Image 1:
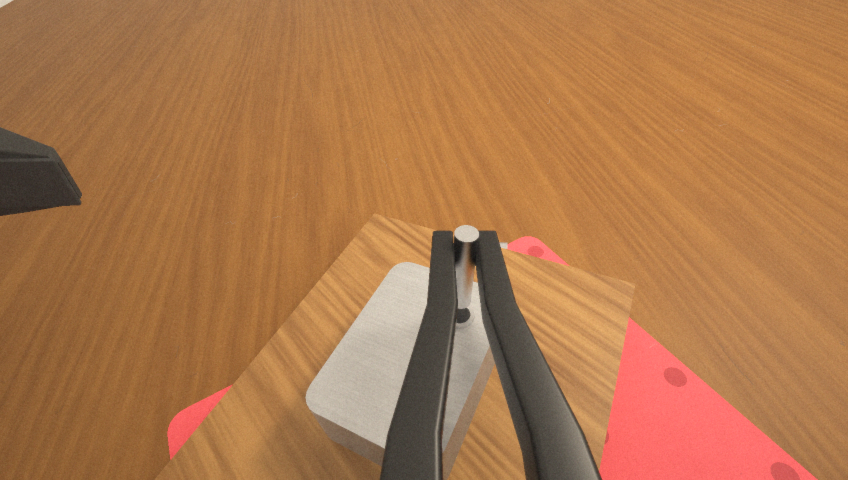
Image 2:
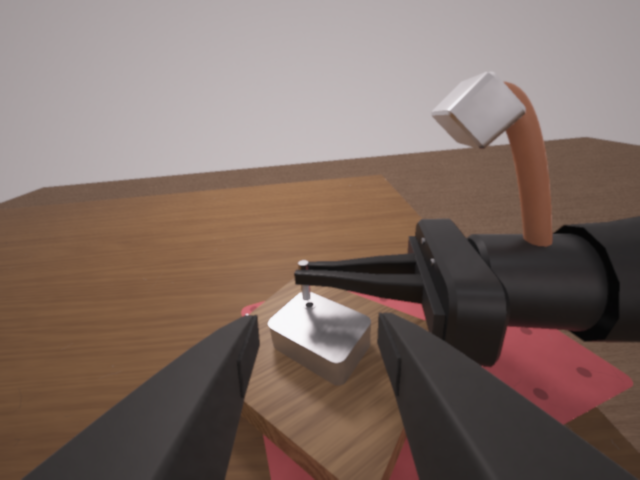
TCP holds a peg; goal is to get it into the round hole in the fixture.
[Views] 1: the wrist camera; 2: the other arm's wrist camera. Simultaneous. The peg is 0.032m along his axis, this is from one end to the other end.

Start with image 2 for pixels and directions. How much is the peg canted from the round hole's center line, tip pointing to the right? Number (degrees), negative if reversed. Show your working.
Tip at (306, 298)
30 mm back along its center line: (303, 265)
If it were straight, that would be at (302, 267)
The difference has a component of 0.9 px to the right
At about 1.31 px/mm, that's 0.9 / 1.31 = 0.7 mm
Its upper end leans asin(0.7 / 30) = 1° that way, so its tip points to the left
So: -1
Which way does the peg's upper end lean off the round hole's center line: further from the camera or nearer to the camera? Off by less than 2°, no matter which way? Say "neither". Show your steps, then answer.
If it were straight, the peg would be seen about 50° from end-on
It's seen about 56° from end-on
Its upper end leans 56 - 50 = 6° further from the camera, so its tip points nearer to the camera
So: Further
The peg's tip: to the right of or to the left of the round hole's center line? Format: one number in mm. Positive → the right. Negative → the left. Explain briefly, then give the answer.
Tip at (306, 298), round hole at (309, 304)
Gap along the axis ≈ 5.6 mm
Pushed straight in, it lands at (307, 303)
Its miss has a component of 2.1 px to the left
Scale that way ≈ 1.23 px/mm
Offset = 2.1 / 1.23 = 1.7 mm
So: -1.7
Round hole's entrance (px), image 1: (459, 314)
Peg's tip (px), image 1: (460, 300)
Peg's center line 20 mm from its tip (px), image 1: (464, 261)
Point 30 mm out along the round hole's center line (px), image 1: (456, 257)
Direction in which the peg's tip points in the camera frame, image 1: [0.00, 0.71, 0.70]
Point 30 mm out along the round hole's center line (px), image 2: (305, 274)
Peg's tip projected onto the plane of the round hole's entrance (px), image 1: (460, 309)
